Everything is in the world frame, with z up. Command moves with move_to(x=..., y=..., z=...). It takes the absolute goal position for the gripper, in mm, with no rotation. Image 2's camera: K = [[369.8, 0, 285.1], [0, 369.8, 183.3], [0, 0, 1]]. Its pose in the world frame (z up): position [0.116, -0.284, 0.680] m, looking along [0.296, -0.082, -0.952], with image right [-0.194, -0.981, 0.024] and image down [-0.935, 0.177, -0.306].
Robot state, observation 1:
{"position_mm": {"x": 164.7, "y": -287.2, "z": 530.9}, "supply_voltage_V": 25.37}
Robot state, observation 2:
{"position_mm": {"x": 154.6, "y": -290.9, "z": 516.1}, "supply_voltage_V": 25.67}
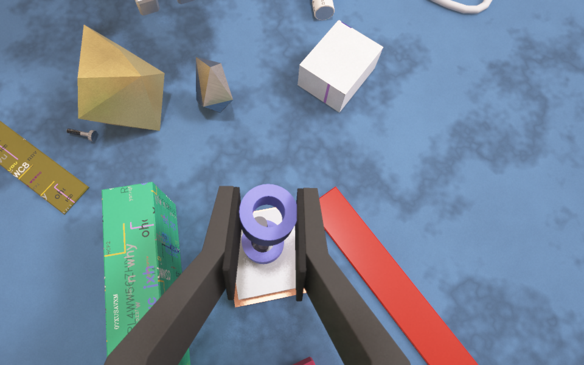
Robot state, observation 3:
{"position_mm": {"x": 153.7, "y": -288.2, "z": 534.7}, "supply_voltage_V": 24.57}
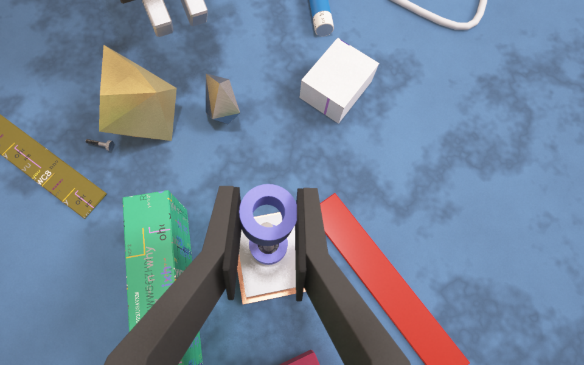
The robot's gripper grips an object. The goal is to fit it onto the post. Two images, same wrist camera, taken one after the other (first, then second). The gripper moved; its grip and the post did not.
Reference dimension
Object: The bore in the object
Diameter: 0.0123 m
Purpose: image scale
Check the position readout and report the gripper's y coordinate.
-288.2
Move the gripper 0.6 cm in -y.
move_to(x=153.7, y=-294.2, z=534.7)
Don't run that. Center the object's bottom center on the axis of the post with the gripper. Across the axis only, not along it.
move_to(x=153.9, y=-287.5, z=534.7)
